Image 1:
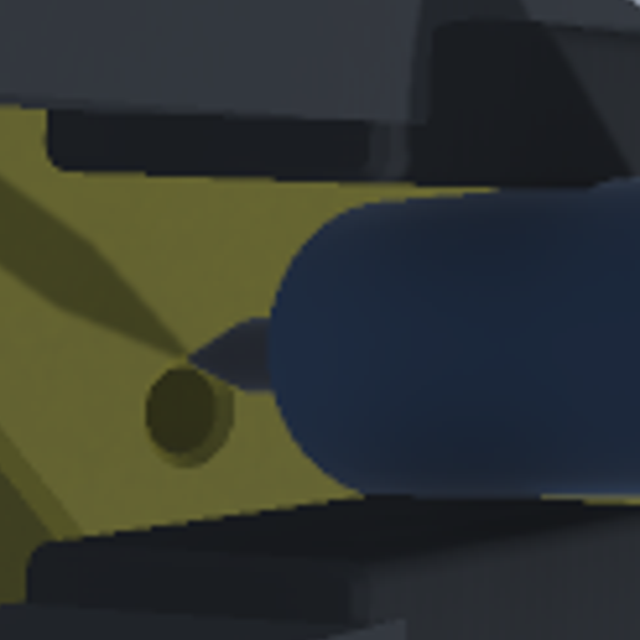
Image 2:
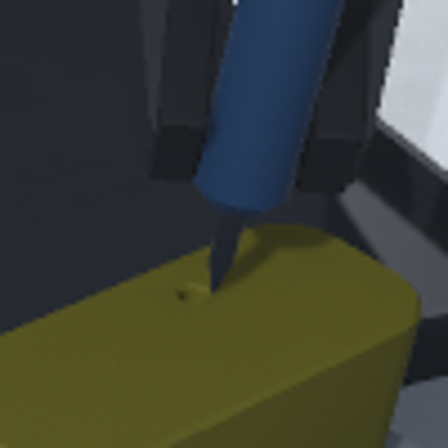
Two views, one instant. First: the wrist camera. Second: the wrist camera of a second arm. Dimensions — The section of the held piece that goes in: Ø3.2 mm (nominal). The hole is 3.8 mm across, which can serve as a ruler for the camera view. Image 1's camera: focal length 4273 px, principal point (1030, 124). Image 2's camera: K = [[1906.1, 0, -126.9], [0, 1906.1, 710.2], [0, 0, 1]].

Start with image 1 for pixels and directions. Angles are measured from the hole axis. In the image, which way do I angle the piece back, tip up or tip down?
Tip up
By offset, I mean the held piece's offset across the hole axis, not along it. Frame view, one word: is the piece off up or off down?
up
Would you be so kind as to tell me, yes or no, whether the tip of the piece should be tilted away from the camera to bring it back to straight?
No
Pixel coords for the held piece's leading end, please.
(192, 358)
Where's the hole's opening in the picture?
(189, 411)
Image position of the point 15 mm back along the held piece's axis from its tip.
(394, 349)
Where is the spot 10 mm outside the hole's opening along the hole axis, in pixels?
(337, 426)
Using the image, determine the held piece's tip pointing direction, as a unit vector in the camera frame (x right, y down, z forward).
[-0.69, 0.07, 0.72]
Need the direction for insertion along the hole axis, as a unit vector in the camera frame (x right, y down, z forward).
[-0.75, -0.02, 0.66]
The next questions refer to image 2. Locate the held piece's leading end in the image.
(212, 293)
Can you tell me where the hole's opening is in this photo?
(194, 293)
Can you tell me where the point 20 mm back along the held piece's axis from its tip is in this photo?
(250, 148)
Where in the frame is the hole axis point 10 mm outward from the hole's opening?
(206, 225)
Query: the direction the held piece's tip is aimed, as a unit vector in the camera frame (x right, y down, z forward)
[-0.12, 0.75, 0.65]
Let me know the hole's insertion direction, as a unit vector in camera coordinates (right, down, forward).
[-0.03, 0.71, 0.71]
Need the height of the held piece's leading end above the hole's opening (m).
0.0002
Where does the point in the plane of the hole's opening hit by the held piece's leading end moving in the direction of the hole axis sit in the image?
(211, 294)
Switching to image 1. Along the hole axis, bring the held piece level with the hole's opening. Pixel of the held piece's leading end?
(189, 358)
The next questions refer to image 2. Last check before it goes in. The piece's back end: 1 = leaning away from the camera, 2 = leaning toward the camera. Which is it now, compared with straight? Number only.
1
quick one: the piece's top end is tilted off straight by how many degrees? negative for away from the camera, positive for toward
-5°
